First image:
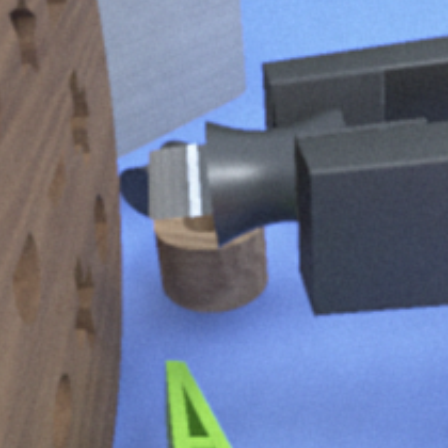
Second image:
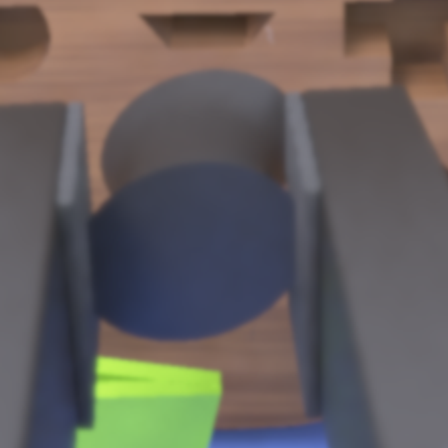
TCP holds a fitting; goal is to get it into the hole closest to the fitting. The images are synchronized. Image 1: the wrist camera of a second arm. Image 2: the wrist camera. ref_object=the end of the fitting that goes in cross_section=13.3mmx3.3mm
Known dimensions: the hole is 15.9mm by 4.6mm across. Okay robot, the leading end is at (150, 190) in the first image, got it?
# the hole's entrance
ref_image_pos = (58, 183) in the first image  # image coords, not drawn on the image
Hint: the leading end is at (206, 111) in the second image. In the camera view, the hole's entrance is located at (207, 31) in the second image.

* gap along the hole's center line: 14.4 mm
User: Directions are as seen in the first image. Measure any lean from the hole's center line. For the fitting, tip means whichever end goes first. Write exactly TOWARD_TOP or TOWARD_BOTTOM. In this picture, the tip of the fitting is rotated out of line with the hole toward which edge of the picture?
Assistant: TOWARD_BOTTOM
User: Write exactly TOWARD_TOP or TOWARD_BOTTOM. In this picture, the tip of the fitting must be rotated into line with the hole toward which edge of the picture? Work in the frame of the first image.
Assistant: TOWARD_TOP
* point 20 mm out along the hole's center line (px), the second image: (199, 110)
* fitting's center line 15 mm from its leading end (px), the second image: (198, 176)
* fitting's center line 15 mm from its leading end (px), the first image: (246, 179)
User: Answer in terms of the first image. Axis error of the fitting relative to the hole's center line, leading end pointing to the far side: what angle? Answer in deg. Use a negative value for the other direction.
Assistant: 1
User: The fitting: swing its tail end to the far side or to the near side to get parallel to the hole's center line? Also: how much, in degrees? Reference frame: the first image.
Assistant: 1° to the far side
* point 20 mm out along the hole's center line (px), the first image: (184, 172)
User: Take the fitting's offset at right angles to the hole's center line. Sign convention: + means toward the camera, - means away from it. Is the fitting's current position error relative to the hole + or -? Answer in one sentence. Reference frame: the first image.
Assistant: The error is -.
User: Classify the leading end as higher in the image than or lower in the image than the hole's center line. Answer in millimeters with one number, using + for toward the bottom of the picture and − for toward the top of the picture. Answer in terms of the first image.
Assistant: 2.4
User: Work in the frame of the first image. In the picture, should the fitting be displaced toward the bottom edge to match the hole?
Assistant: No
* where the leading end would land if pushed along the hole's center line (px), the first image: (62, 197)
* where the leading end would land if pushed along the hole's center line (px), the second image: (211, 54)
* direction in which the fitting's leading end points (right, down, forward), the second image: [0.05, -0.39, 0.92]
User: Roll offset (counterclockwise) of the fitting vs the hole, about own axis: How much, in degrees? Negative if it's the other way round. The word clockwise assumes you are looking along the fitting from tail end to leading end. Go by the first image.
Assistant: 26
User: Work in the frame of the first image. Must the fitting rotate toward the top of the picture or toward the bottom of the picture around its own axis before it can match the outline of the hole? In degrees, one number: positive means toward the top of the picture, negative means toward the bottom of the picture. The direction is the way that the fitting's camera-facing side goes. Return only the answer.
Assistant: 26
